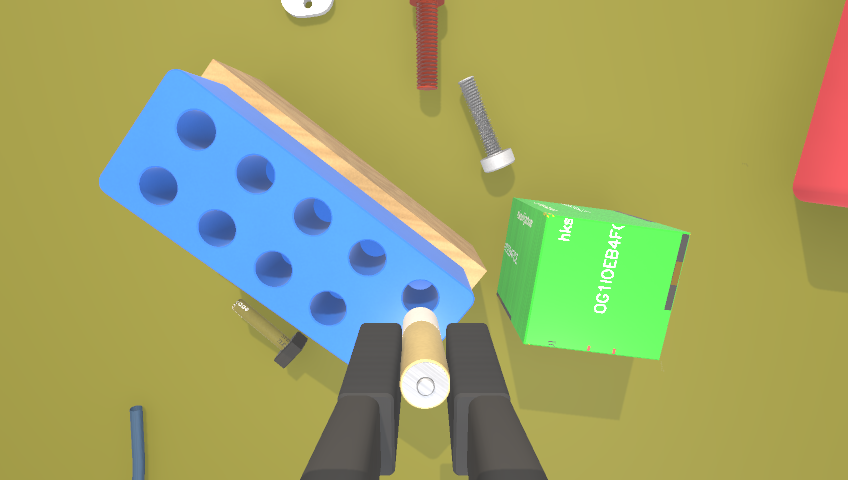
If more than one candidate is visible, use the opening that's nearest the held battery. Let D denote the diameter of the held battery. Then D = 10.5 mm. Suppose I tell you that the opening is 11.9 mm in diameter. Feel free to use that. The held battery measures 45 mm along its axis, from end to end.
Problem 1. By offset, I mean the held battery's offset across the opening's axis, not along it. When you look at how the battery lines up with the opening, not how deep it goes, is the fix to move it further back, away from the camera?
No
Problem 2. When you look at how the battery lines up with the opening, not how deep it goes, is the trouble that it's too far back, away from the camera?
Yes
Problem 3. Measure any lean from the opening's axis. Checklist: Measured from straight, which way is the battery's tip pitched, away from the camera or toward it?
The tip is pitched 5.5° away from the camera.
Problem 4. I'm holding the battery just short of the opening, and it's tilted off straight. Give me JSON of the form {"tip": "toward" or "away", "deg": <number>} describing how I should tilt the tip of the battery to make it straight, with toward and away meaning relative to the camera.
{"tip": "toward", "deg": 5.5}
